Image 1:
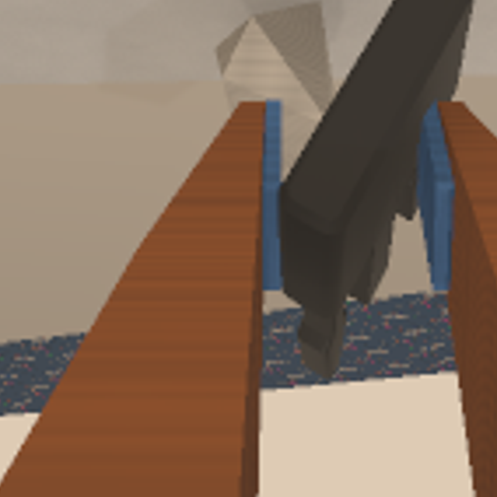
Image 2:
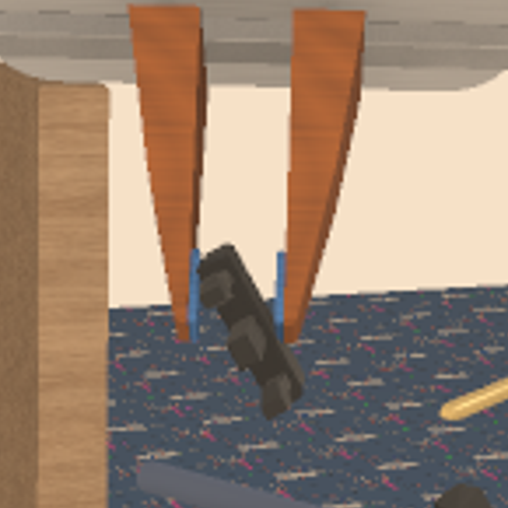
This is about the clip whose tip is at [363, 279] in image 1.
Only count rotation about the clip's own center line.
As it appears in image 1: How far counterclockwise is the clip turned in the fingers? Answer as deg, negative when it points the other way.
-30
